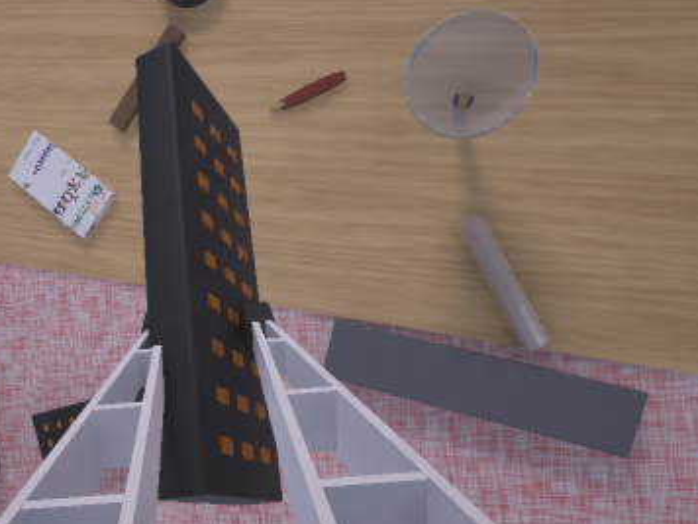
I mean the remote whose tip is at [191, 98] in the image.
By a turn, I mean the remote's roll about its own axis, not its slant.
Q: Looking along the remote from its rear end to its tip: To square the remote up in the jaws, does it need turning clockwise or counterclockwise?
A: Clockwise

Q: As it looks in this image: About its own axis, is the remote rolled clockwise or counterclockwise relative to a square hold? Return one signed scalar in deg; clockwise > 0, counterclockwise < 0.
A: -25

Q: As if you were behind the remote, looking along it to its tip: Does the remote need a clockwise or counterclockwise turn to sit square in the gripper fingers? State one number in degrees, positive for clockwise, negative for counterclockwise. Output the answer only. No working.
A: 25

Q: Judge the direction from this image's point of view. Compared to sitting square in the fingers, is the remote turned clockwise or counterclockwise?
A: Counterclockwise
